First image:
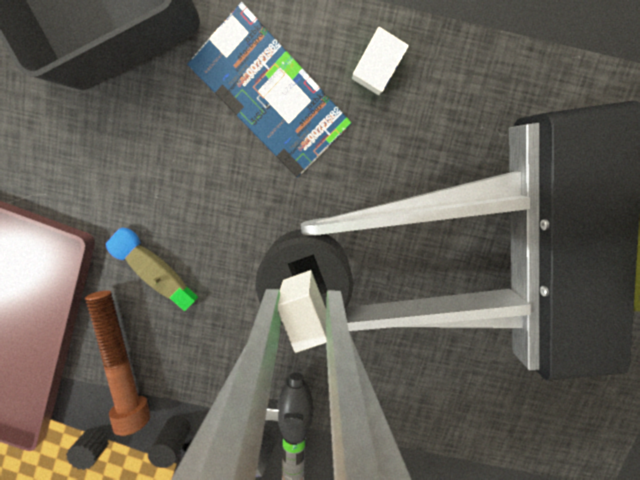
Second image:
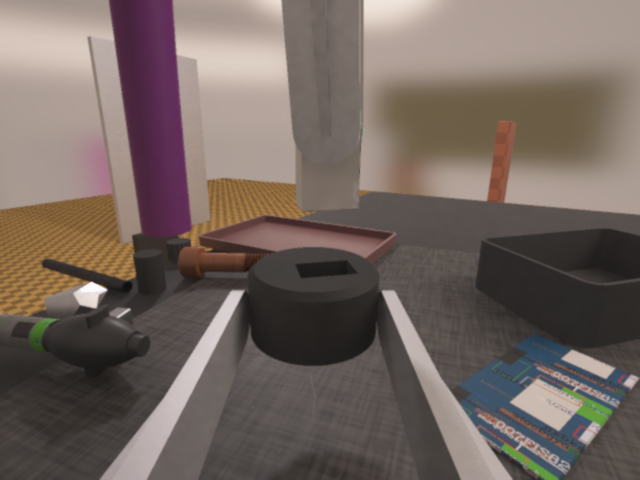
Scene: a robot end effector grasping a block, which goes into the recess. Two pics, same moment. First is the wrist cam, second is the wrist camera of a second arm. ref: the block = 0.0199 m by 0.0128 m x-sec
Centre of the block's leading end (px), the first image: (305, 295)
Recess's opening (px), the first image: (308, 277)
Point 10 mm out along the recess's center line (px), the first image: (307, 284)
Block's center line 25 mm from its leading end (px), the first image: (302, 319)
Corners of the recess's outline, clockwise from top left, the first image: (287, 263), (313, 254), (328, 292), (302, 301)
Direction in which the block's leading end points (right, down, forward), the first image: [0.00, -0.21, 0.98]
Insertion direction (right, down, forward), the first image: [0.00, -0.21, 0.98]
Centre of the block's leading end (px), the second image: (326, 206)
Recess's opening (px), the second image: (325, 268)
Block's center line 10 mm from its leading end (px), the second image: (326, 178)
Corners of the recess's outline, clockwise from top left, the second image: (294, 263), (347, 260), (358, 273), (300, 278)
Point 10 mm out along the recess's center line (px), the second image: (325, 243)
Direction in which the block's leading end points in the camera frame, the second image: [-0.01, 0.95, 0.31]
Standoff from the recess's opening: 23.7 mm
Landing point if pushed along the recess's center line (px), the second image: (325, 268)
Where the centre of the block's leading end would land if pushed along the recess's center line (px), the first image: (307, 278)

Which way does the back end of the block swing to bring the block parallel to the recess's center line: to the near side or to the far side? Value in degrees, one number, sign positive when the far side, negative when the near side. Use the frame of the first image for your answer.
0

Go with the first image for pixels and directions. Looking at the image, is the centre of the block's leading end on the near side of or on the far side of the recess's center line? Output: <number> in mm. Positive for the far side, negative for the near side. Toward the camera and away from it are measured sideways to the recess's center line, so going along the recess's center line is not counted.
0.2

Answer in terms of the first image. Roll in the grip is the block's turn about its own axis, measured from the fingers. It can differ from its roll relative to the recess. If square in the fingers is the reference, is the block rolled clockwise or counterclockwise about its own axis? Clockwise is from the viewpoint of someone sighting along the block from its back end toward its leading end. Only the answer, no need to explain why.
Counterclockwise
